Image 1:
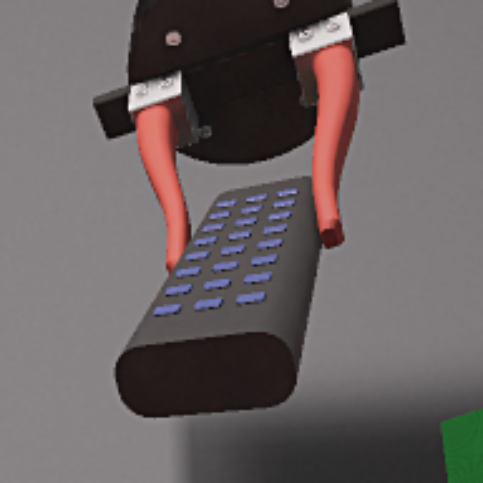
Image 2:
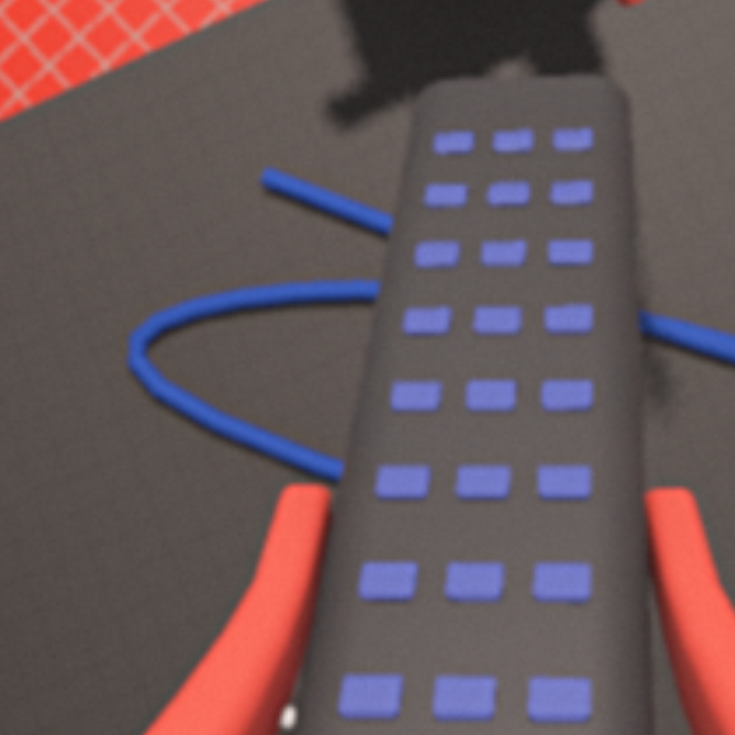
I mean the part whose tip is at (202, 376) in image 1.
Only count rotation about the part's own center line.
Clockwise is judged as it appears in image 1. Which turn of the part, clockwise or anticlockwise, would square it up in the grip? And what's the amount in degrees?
Anticlockwise, 5°
